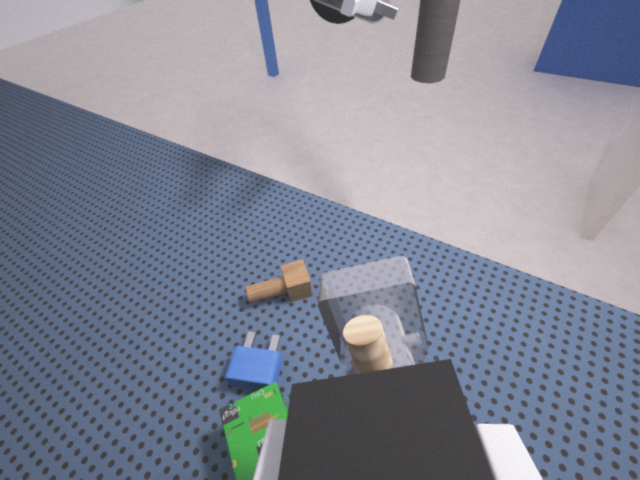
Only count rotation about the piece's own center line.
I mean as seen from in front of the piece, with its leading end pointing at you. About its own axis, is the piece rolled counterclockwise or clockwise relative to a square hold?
clockwise
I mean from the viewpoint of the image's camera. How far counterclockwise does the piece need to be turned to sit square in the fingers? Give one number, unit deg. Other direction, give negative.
-14
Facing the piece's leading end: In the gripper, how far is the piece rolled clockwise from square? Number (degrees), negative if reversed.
14
